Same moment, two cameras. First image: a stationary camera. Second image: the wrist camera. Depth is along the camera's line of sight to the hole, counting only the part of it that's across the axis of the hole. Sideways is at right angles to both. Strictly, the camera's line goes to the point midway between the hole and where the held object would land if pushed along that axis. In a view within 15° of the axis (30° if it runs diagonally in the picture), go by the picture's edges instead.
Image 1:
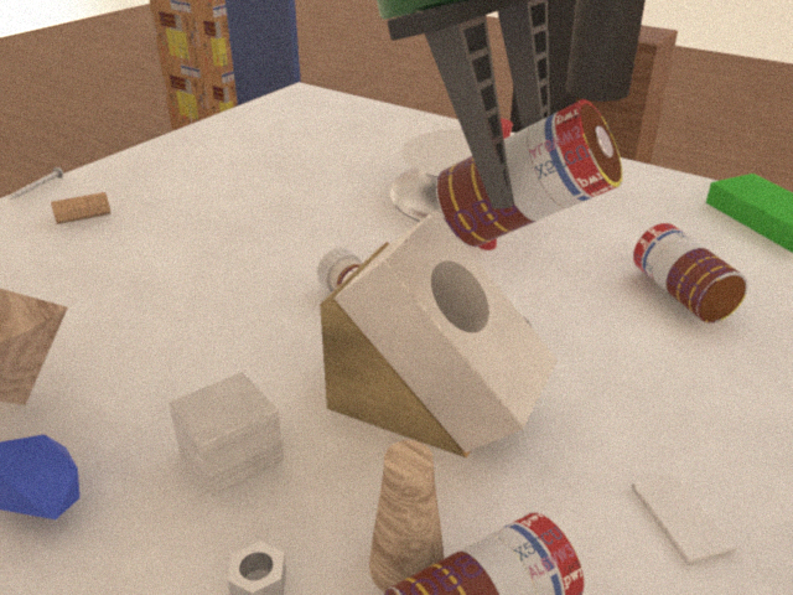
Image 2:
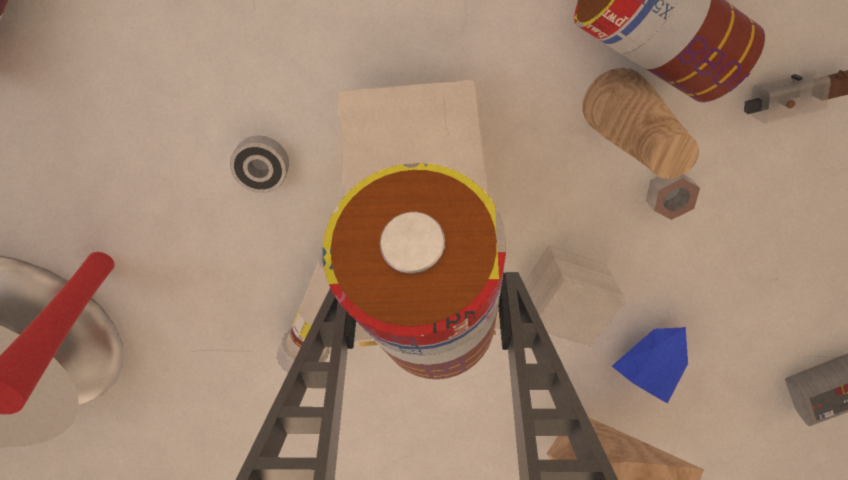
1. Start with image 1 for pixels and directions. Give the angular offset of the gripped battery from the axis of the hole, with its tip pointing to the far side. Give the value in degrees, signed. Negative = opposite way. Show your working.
If it were straight, the gripped battery would be seen about 57° from end-on
It's seen about 63° from end-on
Its rear end leans 63 - 57 = 6° to the far side, so its tip points to the near side
Final answer: -6
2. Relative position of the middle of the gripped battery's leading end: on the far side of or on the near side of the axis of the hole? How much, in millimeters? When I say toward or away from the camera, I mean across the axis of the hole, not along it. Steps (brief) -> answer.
Tip at (460, 208), hole at (460, 296)
Gap along the axis ≈ 28.7 mm
Pushed straight in, it lands at (414, 242)
Its miss has a component of 8.9 px to the near side
Scale that way ≈ 1.42 px/mm
Offset = 8.9 / 1.42 = 6.3 mm
Final answer: 6.3 mm to the near side
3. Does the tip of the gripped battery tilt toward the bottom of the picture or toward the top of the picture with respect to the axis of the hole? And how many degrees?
10° up
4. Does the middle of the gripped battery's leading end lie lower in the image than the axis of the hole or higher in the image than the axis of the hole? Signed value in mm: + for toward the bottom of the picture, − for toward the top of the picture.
-30.2
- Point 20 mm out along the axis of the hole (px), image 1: (494, 275)
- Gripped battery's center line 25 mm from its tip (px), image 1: (514, 183)
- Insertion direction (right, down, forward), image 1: [-0.63, 0.42, 0.65]
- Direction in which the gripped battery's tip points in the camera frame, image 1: [-0.77, 0.30, 0.56]
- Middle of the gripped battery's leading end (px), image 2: (436, 319)
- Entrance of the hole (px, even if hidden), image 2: (423, 234)
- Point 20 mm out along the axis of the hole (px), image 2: (423, 221)
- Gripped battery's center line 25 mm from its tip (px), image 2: (429, 296)
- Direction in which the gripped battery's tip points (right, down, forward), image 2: [0.09, 0.36, 0.93]
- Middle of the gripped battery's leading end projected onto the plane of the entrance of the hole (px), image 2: (435, 323)
